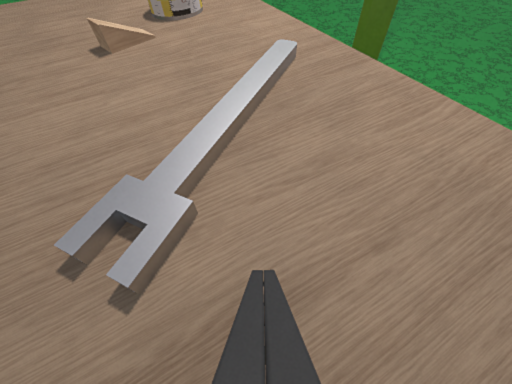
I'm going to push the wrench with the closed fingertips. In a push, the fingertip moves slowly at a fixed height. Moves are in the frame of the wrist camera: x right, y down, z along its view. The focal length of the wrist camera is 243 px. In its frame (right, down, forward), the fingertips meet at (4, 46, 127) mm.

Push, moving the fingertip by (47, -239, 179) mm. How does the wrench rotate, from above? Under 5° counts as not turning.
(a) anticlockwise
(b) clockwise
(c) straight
c

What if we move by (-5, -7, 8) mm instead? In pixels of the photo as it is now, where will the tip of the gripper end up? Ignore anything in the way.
(254, 262)

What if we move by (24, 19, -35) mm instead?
(331, 362)
